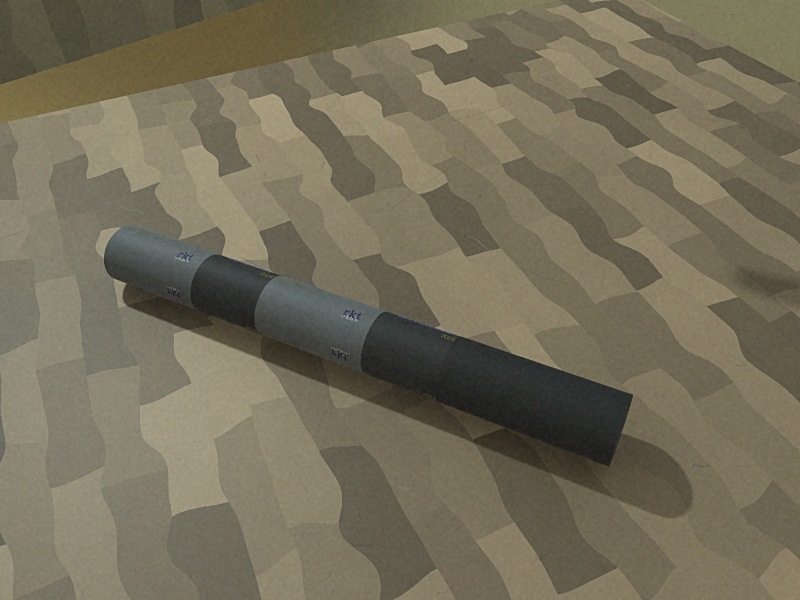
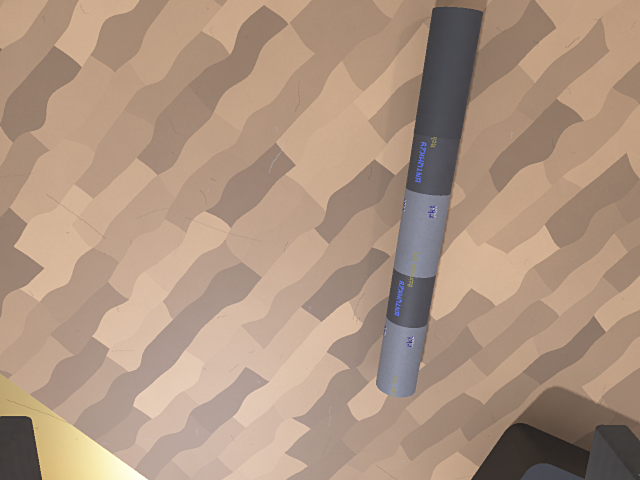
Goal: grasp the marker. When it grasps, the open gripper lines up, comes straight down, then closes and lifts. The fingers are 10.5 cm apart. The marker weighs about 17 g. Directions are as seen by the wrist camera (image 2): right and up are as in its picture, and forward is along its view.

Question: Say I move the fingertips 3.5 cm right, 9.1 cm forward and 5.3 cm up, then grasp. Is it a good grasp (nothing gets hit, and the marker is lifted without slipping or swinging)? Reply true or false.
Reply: true

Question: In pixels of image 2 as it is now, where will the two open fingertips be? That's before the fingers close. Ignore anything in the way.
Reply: [269, 204] and [558, 209]

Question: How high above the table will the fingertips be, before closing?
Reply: 0.7 cm
